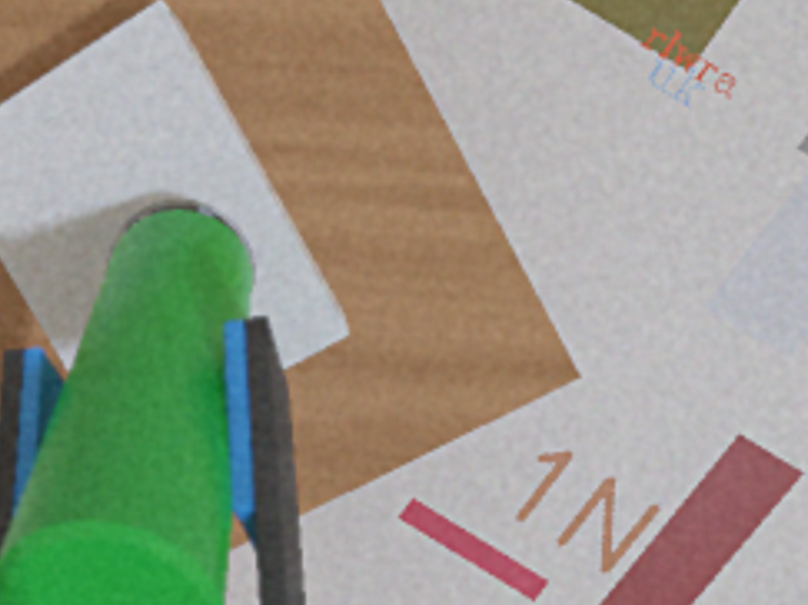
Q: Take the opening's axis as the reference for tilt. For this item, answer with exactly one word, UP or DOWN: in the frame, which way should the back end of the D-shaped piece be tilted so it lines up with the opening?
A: UP

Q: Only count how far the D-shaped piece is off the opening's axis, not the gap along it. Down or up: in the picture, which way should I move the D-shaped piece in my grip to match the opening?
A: down

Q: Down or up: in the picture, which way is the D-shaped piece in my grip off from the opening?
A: up

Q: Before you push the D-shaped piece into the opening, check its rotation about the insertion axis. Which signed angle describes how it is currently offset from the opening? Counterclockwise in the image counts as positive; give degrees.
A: -21°

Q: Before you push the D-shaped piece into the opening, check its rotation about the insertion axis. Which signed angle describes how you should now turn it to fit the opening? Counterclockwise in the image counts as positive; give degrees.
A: +21°

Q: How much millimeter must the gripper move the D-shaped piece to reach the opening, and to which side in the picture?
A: 1.0 mm to the left
